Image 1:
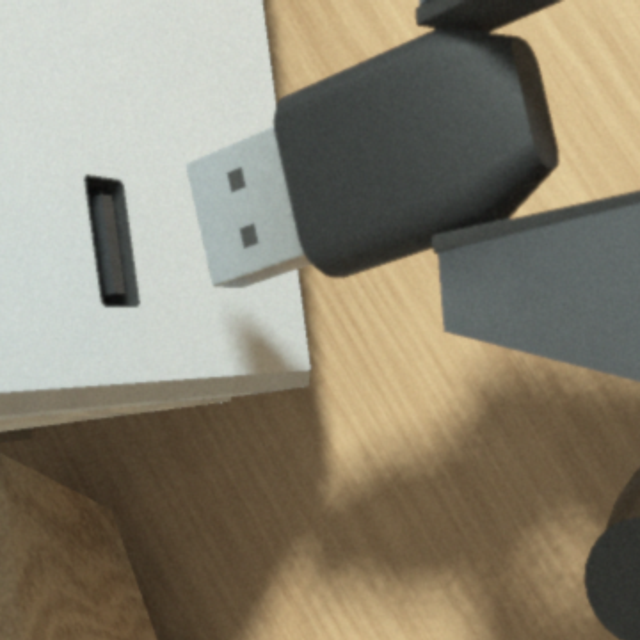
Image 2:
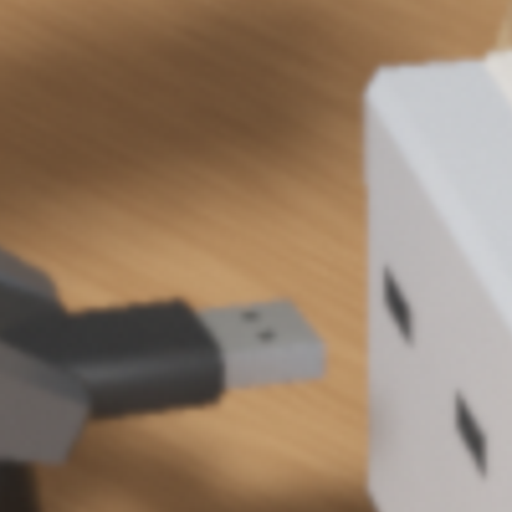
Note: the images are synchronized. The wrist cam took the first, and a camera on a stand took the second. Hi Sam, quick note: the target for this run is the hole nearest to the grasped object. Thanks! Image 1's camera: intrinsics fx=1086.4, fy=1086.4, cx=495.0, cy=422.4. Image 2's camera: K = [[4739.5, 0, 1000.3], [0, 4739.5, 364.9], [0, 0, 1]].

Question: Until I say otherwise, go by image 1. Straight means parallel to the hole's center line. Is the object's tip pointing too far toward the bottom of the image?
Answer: Yes
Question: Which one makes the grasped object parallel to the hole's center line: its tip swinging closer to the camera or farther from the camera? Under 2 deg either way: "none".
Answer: none
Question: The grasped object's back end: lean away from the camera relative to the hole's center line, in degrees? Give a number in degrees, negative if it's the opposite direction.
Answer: -1
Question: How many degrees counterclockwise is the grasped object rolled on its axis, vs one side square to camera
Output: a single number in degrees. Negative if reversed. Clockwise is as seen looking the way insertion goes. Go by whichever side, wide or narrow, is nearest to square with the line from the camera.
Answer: -18
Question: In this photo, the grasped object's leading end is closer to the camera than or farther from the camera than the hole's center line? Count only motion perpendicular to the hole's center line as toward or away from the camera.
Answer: farther
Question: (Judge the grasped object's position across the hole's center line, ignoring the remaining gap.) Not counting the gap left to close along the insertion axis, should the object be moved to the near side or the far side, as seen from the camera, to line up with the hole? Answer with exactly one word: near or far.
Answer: near
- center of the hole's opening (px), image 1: [112, 242]
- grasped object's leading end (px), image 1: [213, 227]
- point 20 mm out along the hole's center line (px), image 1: [279, 204]
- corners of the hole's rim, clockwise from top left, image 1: [82, 173], [123, 179], [141, 307], [101, 307]
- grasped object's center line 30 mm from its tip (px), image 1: [481, 123]
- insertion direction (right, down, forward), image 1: [-0.90, 0.10, 0.43]
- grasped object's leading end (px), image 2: [307, 338]
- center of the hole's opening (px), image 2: [397, 304]
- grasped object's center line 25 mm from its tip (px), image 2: [85, 365]
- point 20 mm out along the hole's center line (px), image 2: [217, 323]
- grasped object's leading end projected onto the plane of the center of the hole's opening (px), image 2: [396, 328]
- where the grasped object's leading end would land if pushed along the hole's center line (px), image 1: [134, 244]
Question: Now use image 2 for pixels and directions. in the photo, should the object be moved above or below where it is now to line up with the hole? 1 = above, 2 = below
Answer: 1
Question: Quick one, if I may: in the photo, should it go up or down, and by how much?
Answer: Up, 2.6 mm
